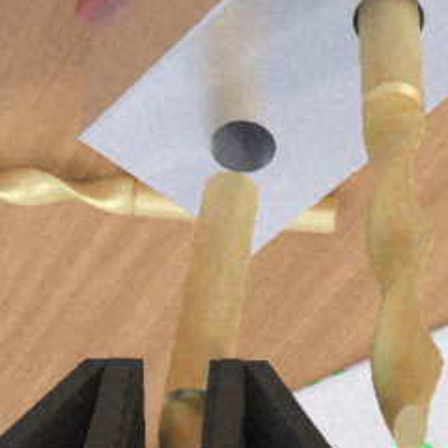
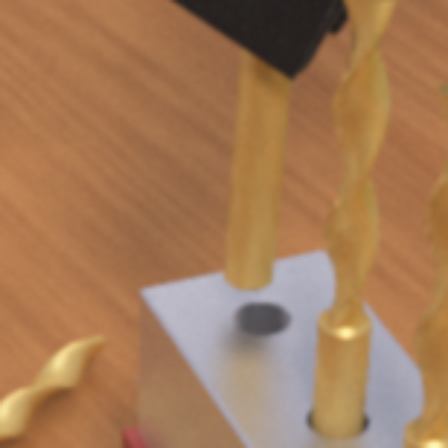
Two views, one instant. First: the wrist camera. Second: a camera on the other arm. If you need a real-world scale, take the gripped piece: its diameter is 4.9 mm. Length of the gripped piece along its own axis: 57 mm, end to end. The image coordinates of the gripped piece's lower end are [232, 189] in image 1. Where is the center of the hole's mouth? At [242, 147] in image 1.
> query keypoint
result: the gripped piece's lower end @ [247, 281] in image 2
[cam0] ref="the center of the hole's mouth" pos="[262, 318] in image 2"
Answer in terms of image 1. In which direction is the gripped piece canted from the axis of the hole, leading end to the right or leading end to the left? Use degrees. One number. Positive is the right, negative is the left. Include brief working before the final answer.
Leading end at [232, 189]
20 mm back along its center line: [202, 358]
If it were straight, that would be at [224, 360]
The difference has a component of 22.7 px to the left
At about 12.81 px/mm, that's 22.7 / 12.81 = 1.8 mm
Its rear end leans asin(1.8 / 20) = 5° that way, so its leading end points to the right
Answer: 5

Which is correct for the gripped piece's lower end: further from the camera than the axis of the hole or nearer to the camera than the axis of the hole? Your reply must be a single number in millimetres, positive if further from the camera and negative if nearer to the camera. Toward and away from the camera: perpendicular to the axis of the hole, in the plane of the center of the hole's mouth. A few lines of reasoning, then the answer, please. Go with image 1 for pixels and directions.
Image 1: leading end at [232, 189], hole at [242, 147]
Image 2: leading end at [247, 281], hole at [262, 318]
Let g be the gap along the axis, d the offset away from image 1's camera, and s the offset to the right in image 1
s ≈ -0.8 mm
In image 1 it looks 3.6 mm out along the axis: 0.64 g + 0.77 d = 3.6
In image 2 it looks -1.5 mm across the axis (right is positive): -0.9 d - 0.43 s = -1.5
Solving: g = 3.2 mm, d = 2.0 mm
Answer: 2.0
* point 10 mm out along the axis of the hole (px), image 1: [239, 226]
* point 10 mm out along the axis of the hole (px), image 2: [266, 230]
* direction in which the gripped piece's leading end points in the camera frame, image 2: [-0.04, 0.80, 0.60]
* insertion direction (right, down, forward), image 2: [0.00, 0.75, 0.66]
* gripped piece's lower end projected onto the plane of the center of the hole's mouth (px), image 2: [246, 308]
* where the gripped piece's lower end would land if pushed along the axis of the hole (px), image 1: [233, 165]

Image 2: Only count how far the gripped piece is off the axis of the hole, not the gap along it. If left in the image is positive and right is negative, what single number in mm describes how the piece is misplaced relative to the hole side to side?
+1.5 mm

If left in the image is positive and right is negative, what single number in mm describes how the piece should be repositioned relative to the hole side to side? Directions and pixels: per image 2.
-1.5 mm
